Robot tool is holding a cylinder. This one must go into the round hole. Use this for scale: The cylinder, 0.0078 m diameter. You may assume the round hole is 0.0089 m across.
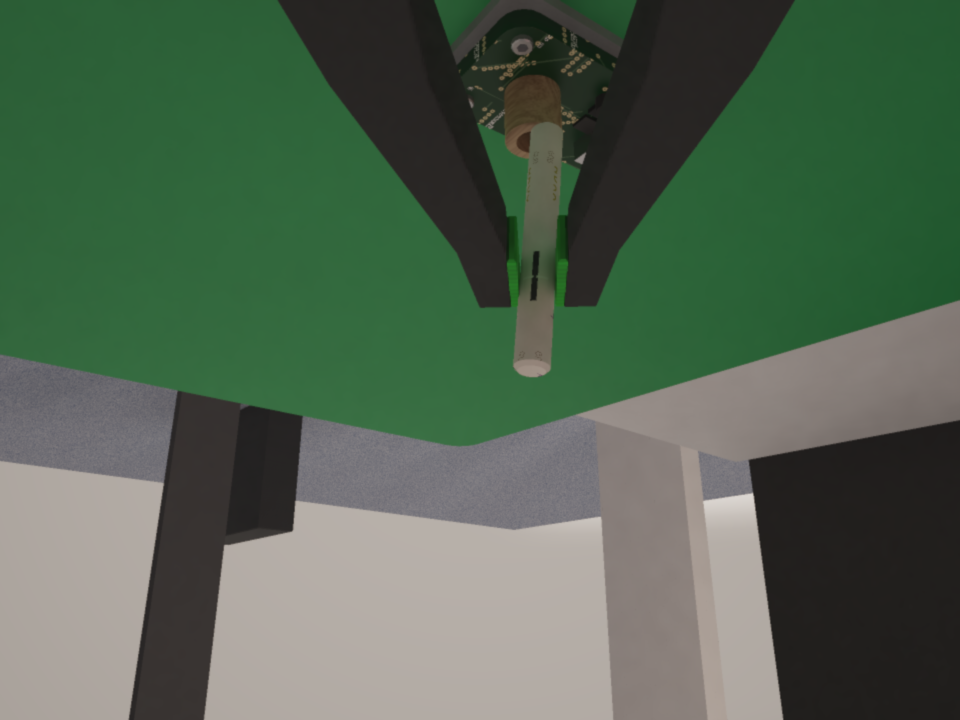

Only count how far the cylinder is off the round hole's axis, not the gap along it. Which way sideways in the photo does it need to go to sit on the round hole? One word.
left

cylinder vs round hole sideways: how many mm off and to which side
3.4 mm, right

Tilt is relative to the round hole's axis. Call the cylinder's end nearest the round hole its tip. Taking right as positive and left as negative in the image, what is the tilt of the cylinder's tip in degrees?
5°

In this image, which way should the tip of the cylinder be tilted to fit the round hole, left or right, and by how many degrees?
Left, 5 degrees

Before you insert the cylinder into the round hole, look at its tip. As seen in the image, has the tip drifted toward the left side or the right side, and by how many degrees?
The right side, 5 degrees

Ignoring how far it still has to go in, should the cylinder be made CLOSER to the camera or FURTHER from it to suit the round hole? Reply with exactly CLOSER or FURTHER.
FURTHER

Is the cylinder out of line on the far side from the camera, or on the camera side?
On the camera side, 7.9 mm.

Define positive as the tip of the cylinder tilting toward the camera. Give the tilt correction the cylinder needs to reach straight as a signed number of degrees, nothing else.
4
